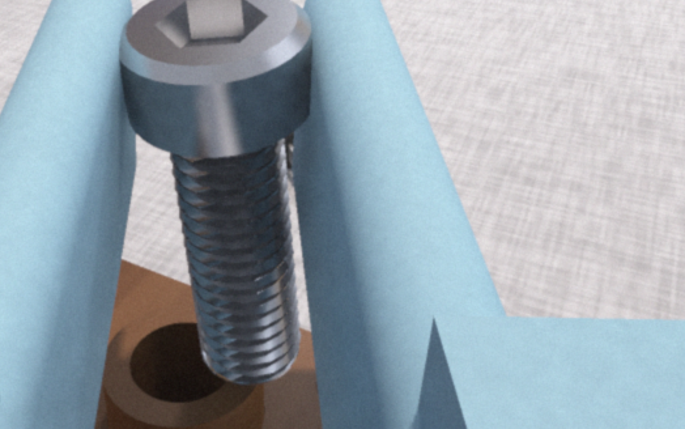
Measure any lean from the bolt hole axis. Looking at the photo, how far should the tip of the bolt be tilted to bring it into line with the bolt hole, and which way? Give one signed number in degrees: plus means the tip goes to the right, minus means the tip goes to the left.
-4°
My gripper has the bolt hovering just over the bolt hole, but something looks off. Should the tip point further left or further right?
Further left.
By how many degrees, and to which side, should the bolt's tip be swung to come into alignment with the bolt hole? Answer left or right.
4 degrees, left
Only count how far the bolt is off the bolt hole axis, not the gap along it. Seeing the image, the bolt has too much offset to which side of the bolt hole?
The right
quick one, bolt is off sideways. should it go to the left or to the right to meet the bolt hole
to the left
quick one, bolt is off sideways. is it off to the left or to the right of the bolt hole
to the right
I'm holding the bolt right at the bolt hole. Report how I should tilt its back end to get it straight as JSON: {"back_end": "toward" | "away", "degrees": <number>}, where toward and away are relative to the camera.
{"back_end": "away", "degrees": 4}
